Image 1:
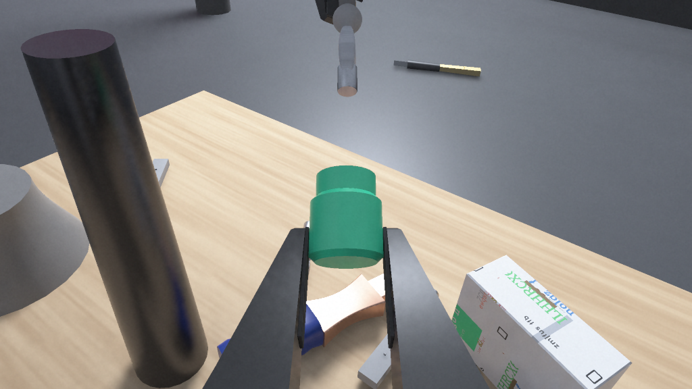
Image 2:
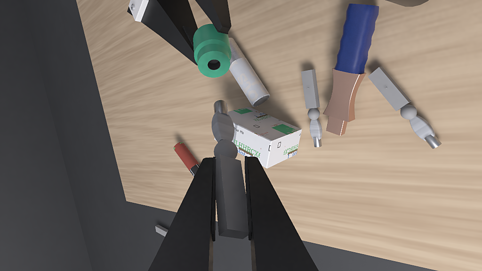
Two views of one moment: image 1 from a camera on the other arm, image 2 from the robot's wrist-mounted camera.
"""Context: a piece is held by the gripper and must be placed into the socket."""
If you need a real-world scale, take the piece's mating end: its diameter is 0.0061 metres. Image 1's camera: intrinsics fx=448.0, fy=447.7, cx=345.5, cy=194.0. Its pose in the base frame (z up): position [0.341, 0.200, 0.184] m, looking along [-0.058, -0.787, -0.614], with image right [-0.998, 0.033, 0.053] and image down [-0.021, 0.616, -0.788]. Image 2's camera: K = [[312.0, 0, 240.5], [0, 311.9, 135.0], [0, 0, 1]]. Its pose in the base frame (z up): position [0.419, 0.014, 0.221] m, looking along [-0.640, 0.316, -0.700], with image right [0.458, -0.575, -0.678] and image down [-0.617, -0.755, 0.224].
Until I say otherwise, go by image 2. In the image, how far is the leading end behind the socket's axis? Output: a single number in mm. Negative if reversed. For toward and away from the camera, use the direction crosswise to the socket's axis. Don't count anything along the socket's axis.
1

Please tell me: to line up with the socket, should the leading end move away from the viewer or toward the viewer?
toward
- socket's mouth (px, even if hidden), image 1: (346, 177)
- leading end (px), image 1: (347, 91)
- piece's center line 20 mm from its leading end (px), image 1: (347, 37)
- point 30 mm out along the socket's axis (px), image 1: (346, 85)
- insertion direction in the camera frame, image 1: [0.00, 0.94, -0.34]
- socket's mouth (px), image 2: (214, 64)
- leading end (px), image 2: (220, 104)
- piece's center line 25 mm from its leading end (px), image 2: (225, 148)
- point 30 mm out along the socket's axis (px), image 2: (219, 106)
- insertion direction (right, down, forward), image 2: [-0.13, -0.76, 0.64]
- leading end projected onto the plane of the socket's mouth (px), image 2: (215, 66)
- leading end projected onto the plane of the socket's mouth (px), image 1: (347, 178)
